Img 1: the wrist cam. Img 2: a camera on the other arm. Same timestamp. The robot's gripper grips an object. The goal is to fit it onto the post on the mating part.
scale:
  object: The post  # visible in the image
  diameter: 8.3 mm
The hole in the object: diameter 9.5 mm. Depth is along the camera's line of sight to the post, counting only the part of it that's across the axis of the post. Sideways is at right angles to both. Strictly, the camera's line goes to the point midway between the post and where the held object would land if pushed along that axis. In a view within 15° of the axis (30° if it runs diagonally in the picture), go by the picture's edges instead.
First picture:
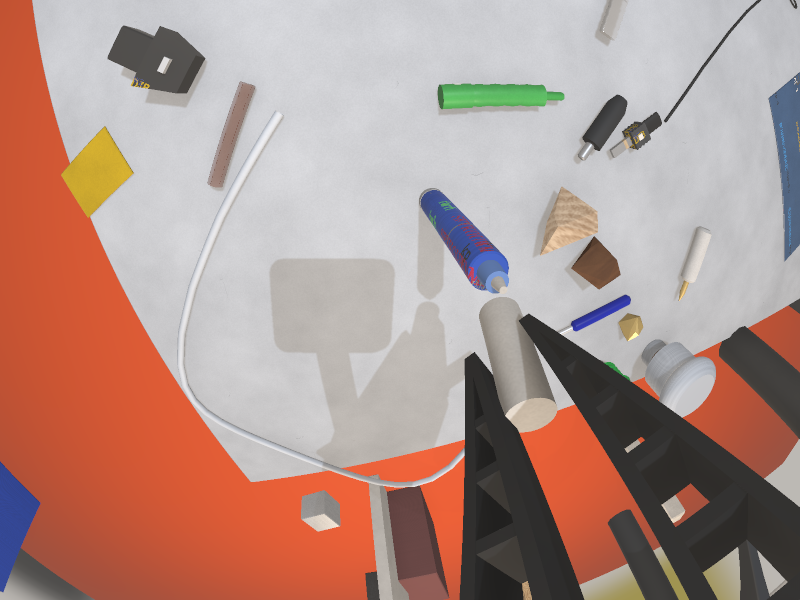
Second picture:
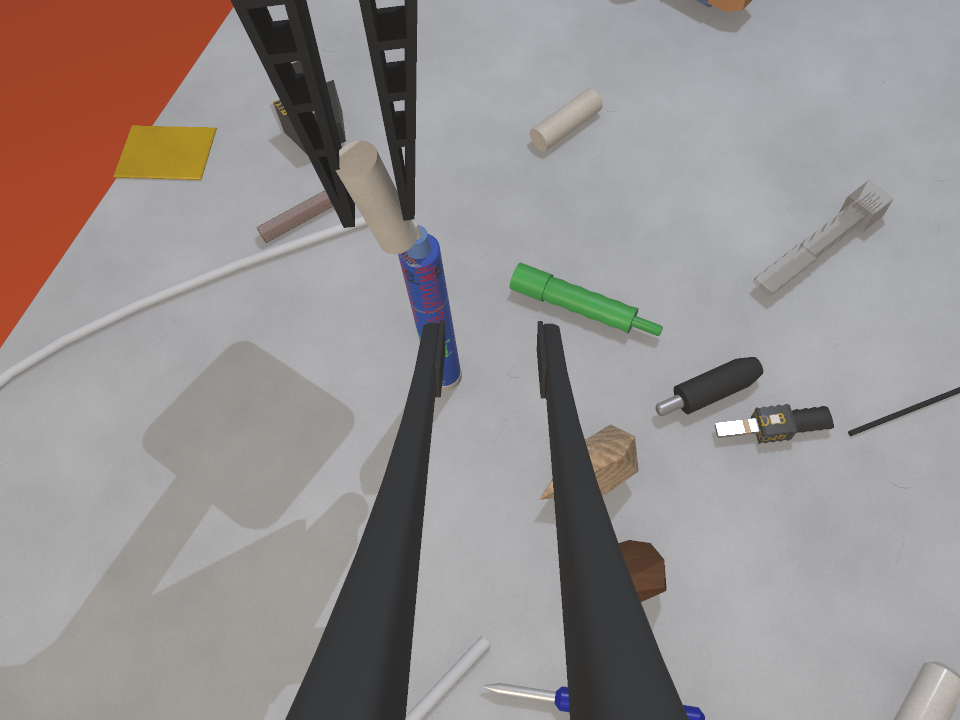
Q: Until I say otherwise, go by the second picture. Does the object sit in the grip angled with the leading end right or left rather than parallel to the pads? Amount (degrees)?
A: Right, 10°
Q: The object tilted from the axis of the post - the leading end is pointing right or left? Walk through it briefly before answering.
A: Leading end at (398, 237)
30 mm back along its center line: (365, 176)
If it were straight, that would be at (382, 172)
The difference has a component of 18.1 px left
At about 3.63 px/mm, that's 18.1 / 3.63 = 5.0 mm
Its back end leans asin(5.0 / 30) = 10° that way, so its leading end points right
Answer: Right
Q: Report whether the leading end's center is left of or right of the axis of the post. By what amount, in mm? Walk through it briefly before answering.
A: Leading end at (398, 237), post at (413, 224)
Gap along the axis ≈ 1.1 mm
Pushed straight on, it lands at (398, 239)
Its miss has a component of 17.6 px left
Scale that way ≈ 3.23 px/mm
Offset = 17.6 / 3.23 = 5.4 mm
Answer: Left, 5.4 mm
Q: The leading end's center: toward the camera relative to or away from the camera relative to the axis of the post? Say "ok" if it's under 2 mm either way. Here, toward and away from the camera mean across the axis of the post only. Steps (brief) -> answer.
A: The second picture: leading end at (398, 237), post at (413, 224)
The first picture: leading end at (499, 313), post at (503, 290)
Let g be the gap along the axis, d the offset away from the second picture's camera, and s the offset to the right in the second picture
s ≈ -5.5 mm
In the second picture it looks -3.0 mm out along the axis: 0.61 g + 0.79 d + 0.01 s = -3.0
In the first picture it looks 4.7 mm out along the axis: 0.57 g - 0.82 d - 0.07 s = 4.7
Solving: g = 1.0 mm, d = -4.5 mm
Answer: Toward
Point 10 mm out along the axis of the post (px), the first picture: (516, 307)
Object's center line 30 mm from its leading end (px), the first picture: (523, 390)
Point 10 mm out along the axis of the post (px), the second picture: (409, 204)
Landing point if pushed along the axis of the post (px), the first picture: (498, 311)
